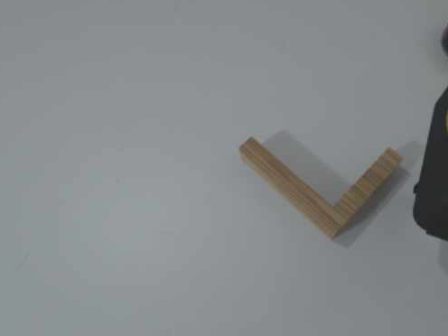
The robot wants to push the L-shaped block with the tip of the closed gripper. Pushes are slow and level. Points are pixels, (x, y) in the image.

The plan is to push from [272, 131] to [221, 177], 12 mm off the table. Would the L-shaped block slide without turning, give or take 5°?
No
